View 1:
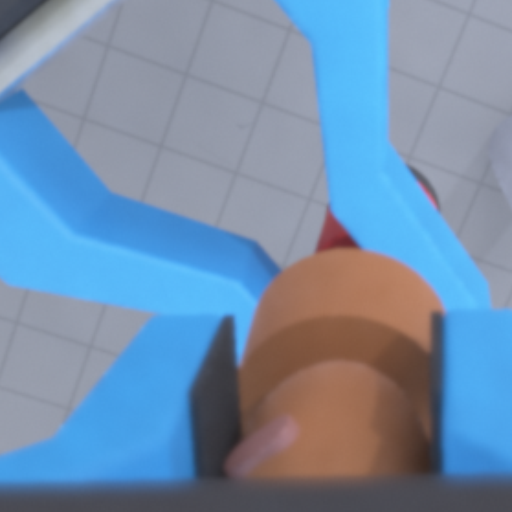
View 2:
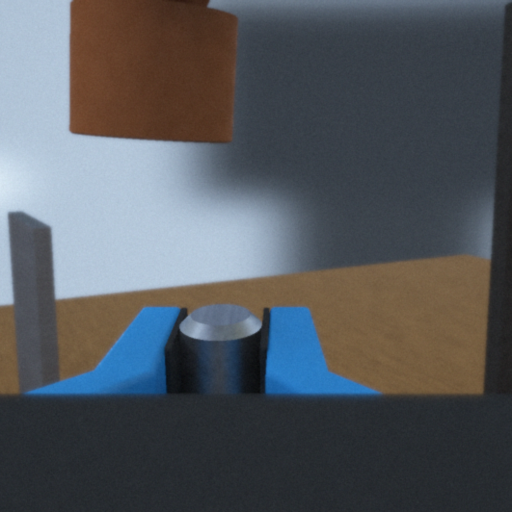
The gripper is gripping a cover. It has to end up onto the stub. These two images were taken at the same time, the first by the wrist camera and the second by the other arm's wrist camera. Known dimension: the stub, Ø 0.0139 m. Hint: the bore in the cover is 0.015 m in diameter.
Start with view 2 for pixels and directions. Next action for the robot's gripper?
Tilt the cover's rear end 4° to the left and 5° nearer to the camera, pivoting on its leading end. Shift the cover 9 mm to the right and 8 mm further from the camera. Then guide it straight on.
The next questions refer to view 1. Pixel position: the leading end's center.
(351, 339)
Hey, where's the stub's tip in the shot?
(364, 347)
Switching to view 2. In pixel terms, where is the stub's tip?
(220, 314)
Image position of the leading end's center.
(152, 137)
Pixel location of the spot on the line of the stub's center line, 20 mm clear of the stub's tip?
(217, 197)
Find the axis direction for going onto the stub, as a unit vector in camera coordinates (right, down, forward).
[0.00, 0.96, 0.28]
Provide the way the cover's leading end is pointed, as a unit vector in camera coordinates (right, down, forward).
[-0.07, 0.98, 0.19]
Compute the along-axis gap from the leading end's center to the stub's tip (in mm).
31 mm
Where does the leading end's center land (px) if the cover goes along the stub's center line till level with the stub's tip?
(163, 336)
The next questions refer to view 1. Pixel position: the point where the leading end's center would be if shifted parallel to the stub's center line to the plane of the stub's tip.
(365, 260)
